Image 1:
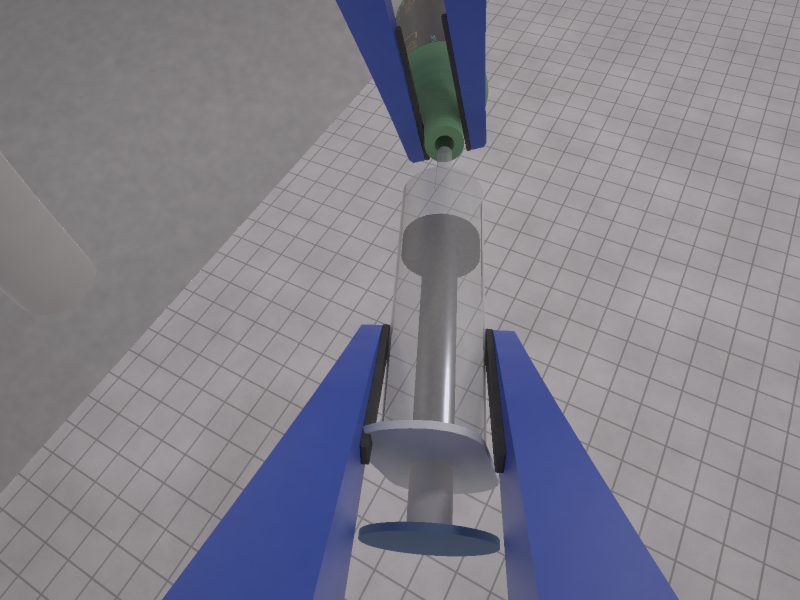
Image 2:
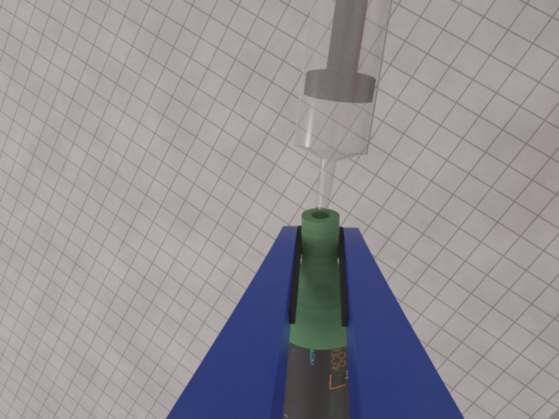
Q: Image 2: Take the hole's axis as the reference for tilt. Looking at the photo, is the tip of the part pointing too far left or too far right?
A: It's pointing too far left.

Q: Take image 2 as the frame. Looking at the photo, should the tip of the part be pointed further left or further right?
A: It should be pointed further right.

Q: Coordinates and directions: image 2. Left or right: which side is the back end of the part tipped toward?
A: Right

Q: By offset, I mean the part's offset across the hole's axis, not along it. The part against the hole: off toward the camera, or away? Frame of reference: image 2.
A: away

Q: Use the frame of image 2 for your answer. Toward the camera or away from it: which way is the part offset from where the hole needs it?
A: Away

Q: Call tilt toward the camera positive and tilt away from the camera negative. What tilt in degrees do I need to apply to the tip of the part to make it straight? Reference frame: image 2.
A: -12°
